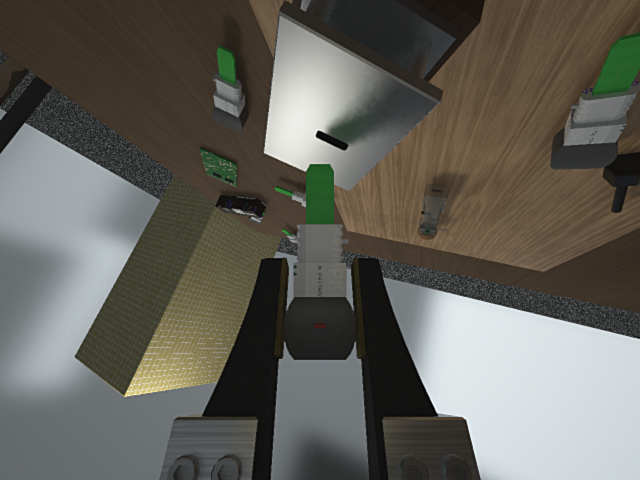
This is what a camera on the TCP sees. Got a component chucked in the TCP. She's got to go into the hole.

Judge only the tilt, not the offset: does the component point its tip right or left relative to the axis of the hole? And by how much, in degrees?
left, 20°

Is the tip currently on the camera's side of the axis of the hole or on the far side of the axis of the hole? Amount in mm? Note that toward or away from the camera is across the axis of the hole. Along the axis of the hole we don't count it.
far side, 6 mm

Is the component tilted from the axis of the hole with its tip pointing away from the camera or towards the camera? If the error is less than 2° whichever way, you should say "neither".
towards

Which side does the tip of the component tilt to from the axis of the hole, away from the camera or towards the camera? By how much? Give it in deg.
towards, 9°

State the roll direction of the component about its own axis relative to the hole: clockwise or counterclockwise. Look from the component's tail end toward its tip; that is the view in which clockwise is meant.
counterclockwise

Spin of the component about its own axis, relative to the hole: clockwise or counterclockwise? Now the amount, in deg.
counterclockwise, 14°

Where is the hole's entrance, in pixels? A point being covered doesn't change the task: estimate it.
(331,140)

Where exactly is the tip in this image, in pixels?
(320,164)

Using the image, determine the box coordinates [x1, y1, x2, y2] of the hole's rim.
[315, 130, 348, 150]

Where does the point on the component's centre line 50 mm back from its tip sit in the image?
(320,327)

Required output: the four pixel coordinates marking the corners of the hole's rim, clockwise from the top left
(318,130), (348,145), (344,150), (315,136)

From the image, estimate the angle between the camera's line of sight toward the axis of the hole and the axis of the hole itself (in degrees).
54°

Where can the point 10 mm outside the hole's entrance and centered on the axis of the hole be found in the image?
(321,168)

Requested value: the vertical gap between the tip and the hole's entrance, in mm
6 mm

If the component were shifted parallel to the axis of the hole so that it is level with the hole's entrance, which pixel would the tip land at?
(325,150)
